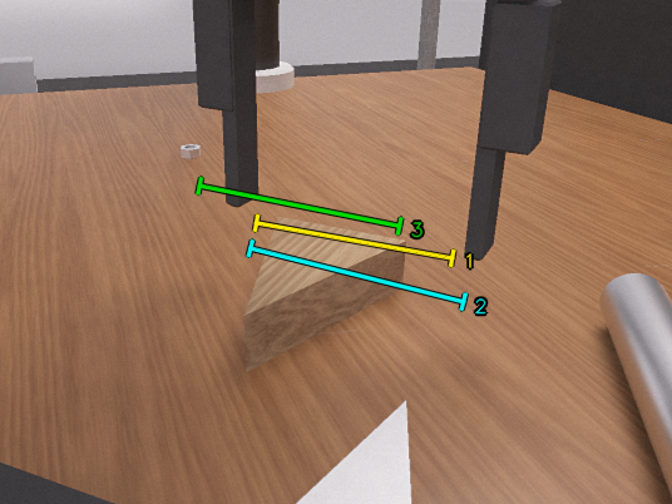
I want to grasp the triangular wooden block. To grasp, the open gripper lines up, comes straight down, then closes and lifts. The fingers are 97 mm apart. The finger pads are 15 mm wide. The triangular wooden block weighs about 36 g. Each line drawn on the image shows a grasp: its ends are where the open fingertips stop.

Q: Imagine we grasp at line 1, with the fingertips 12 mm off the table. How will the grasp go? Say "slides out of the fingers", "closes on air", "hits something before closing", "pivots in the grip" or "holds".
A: closes on air
